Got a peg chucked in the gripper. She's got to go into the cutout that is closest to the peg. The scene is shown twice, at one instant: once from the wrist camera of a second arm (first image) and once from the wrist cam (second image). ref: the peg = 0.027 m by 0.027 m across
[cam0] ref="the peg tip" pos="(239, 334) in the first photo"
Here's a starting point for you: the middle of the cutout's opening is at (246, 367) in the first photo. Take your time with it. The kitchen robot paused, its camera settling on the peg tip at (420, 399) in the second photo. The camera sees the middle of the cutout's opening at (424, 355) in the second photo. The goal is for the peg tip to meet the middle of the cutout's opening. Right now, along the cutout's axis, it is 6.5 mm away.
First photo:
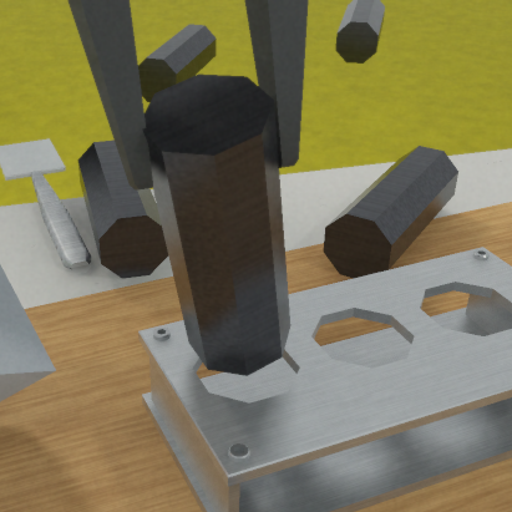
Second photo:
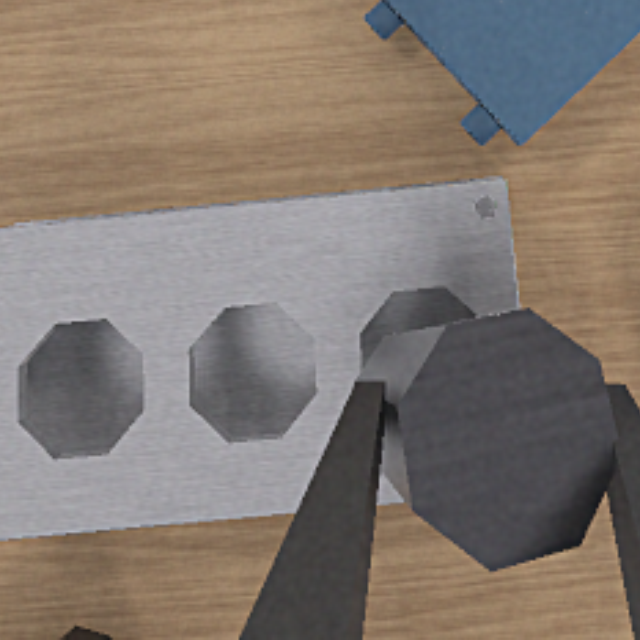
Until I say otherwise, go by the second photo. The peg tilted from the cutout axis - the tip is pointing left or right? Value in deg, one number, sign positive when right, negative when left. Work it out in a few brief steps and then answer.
Tip at (420, 399)
50 mm back along its center line: (468, 416)
If it were straight, that would be at (400, 500)
The difference has a component of 66.7 px right
At about 6.62 px/mm, that's 66.7 / 6.62 = 10.1 mm
Its back end leans asin(10.1 / 50) = 12° that way, so its tip points left
Final answer: -12
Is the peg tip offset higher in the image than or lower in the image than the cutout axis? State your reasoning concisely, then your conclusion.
Tip at (420, 399), cutout at (424, 355)
Gap along the axis ≈ 6.5 mm
Pushed straight in, it lands at (422, 390)
Its miss has a component of 34.9 px down in the image
Scale that way ≈ 4.93 px/mm
Offset = 34.9 / 4.93 = 7.1 mm
Final answer: lower
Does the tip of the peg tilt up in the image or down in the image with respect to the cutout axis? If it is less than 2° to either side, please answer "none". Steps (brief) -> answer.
Tip at (420, 399)
50 mm back along its center line: (468, 416)
If it were straight, that would be at (400, 500)
The difference has a component of 79.2 px up in the image
At about 7.26 px/mm, that's 79.2 / 7.26 = 10.9 mm
Its back end leans asin(10.9 / 50) = 13° that way, so its tip points down in the image
Final answer: down
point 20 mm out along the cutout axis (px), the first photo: (248, 308)
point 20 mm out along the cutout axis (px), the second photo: (418, 380)
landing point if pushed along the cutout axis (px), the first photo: (239, 352)
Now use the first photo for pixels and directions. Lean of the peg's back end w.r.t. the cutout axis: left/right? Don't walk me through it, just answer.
left
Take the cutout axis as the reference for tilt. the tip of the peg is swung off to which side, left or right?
right
